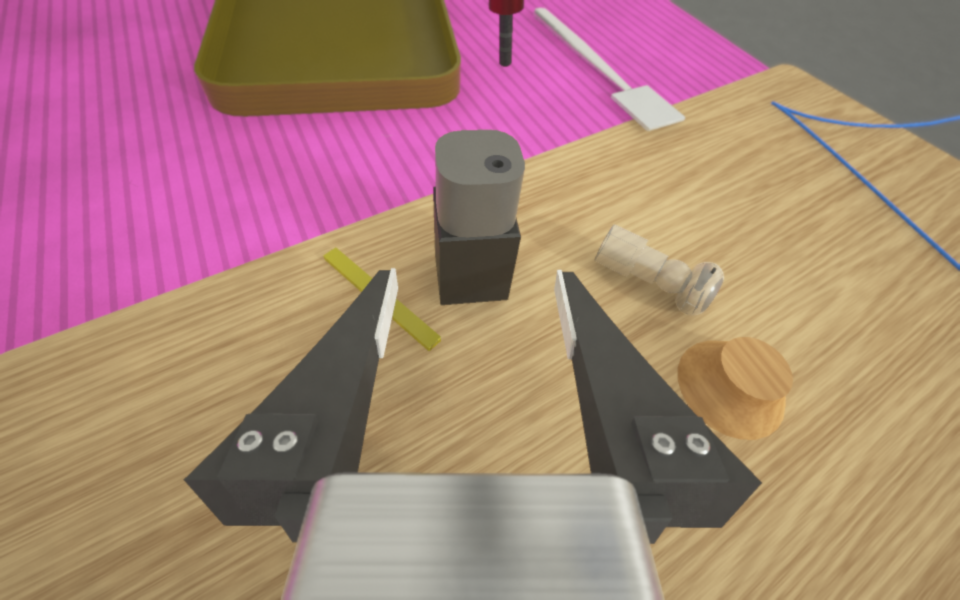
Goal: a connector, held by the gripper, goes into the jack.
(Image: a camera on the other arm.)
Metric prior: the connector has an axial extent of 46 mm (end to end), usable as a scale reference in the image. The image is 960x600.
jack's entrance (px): (497, 163)
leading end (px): (505, 64)
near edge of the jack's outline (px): (497, 167)
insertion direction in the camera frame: [-0.06, 0.56, 0.83]
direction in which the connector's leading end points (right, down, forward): [0.03, 0.59, 0.81]
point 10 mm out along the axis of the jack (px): (501, 138)
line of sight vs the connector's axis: 64 degrees
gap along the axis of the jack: 33.3 mm
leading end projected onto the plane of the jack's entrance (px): (494, 163)
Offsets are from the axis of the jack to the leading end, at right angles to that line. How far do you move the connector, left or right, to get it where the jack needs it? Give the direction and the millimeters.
1.2 mm right
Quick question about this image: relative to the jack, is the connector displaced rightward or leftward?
It's displaced leftward.
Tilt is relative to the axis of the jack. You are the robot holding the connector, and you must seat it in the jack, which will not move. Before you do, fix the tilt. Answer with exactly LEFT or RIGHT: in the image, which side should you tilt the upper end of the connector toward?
RIGHT
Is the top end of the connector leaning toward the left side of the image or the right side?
Left side
